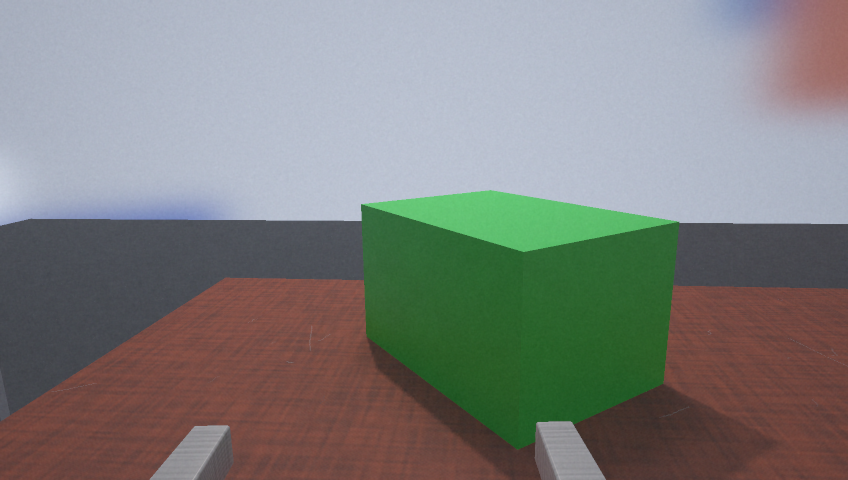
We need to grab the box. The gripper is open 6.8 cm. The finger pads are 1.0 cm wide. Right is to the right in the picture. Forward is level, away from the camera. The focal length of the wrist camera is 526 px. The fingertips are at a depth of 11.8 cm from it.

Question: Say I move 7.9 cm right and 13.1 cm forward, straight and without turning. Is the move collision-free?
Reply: No

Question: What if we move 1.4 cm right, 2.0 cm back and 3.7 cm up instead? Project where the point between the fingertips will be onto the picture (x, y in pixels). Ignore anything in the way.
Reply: [447, 318]

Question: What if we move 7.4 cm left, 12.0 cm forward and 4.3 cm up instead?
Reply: [228, 186]

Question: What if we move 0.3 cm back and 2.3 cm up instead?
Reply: [379, 352]
